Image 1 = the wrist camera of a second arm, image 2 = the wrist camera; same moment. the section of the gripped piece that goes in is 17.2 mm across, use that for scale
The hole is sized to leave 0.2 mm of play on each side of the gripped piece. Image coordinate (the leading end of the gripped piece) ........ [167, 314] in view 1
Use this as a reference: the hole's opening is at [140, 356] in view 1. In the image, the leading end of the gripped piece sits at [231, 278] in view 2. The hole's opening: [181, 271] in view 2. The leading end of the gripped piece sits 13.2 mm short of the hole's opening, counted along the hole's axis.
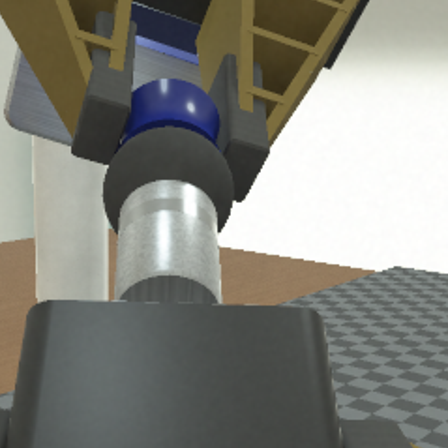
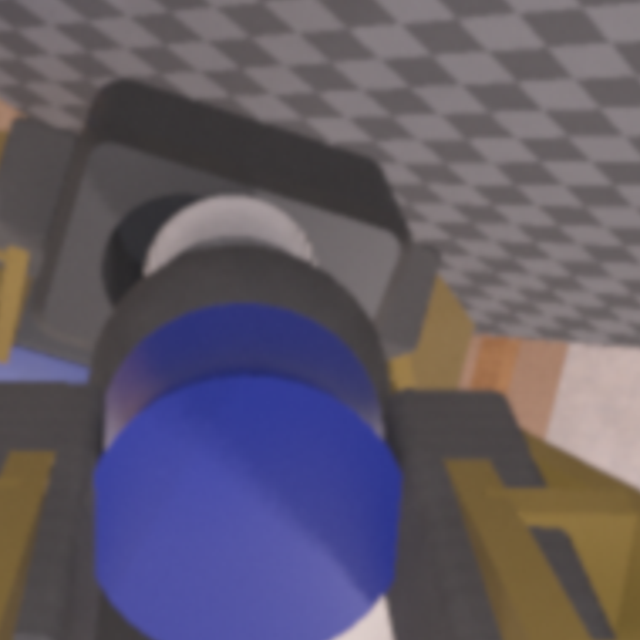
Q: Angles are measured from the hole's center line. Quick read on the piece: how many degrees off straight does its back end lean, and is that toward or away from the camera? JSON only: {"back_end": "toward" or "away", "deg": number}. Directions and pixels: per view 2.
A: {"back_end": "toward", "deg": 2}

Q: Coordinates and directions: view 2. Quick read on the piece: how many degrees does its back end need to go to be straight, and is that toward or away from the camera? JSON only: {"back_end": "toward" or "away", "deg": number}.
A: {"back_end": "away", "deg": 2}

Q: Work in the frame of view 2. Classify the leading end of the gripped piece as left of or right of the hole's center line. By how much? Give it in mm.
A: Right, 5 mm

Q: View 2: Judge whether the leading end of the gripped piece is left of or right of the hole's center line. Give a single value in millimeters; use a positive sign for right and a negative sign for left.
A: 5

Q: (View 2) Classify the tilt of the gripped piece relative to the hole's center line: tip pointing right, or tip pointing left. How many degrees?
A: 0 deg

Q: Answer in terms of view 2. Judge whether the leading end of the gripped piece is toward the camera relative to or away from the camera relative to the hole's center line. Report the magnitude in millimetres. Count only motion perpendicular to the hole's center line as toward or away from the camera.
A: Toward, 4 mm

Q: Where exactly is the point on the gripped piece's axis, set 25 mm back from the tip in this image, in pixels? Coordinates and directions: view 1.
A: [168, 213]

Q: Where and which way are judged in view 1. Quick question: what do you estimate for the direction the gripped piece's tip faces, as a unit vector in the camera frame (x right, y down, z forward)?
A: [-0.02, 0.79, -0.62]

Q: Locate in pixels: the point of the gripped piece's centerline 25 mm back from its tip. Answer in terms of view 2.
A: [236, 370]

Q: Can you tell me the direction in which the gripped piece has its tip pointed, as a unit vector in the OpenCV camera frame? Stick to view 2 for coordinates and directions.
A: [0.00, -0.39, 0.92]

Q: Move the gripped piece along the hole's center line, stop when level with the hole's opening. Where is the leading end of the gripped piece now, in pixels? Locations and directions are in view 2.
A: [229, 238]

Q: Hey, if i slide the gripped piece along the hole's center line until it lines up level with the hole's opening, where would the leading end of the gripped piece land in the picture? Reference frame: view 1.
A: [166, 380]
